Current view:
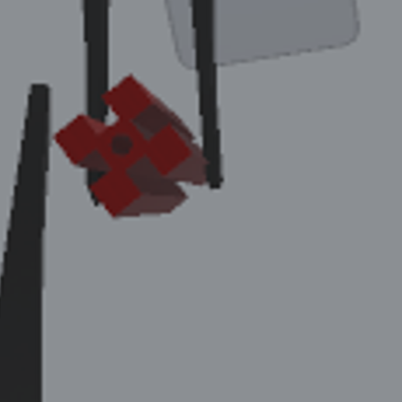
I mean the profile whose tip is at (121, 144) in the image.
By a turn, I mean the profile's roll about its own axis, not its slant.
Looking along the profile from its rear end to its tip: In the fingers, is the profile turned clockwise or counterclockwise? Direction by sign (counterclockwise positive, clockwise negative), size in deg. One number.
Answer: -30

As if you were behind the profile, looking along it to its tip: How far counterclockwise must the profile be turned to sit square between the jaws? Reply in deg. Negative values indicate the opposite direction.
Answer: 30

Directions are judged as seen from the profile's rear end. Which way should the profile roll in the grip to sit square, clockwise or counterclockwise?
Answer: Counterclockwise
